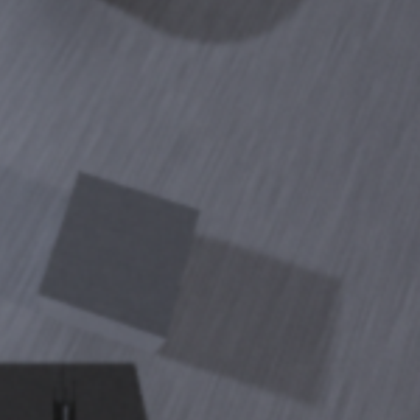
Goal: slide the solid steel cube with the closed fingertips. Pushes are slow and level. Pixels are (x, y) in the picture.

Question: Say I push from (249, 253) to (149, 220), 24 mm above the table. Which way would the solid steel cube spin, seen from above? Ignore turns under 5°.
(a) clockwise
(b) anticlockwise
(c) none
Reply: b
